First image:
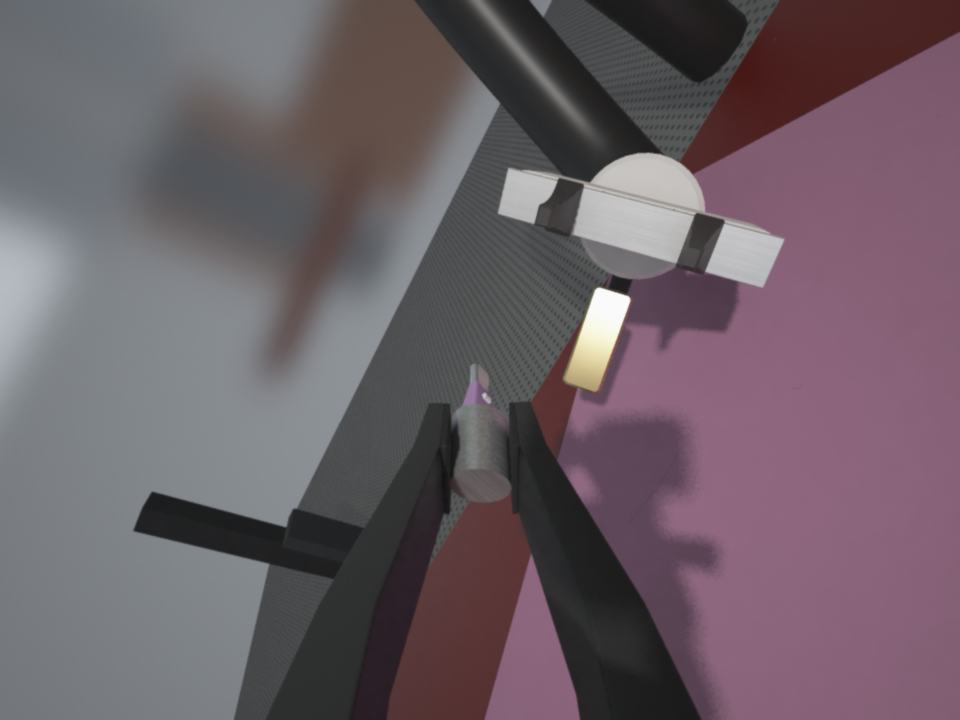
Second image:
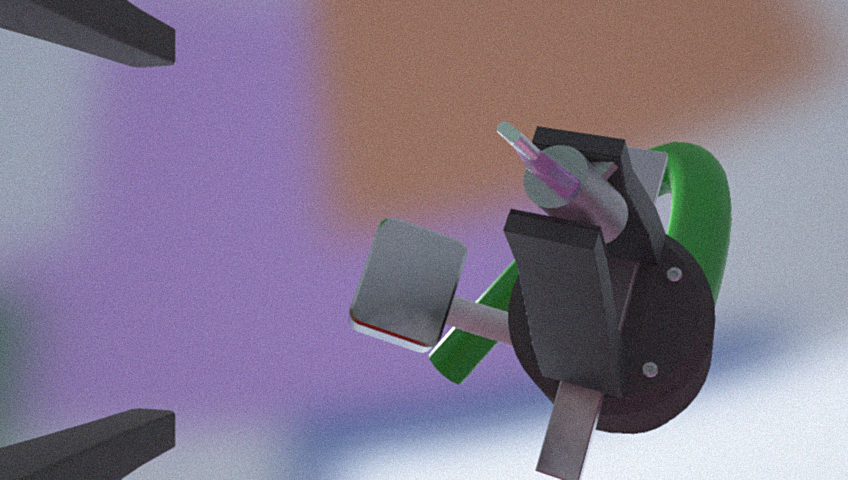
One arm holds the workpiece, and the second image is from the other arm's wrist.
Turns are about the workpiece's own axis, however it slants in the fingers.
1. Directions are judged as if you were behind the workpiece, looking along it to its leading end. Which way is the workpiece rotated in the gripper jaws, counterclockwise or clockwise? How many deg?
31° counterclockwise
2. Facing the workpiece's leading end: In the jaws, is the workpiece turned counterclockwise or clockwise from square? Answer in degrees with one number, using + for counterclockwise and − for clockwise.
-31
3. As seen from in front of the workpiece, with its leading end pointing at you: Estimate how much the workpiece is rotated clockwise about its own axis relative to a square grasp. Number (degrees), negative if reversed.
31
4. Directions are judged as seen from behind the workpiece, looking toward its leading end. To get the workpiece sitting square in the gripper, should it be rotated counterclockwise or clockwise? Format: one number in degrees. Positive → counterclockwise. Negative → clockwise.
-31
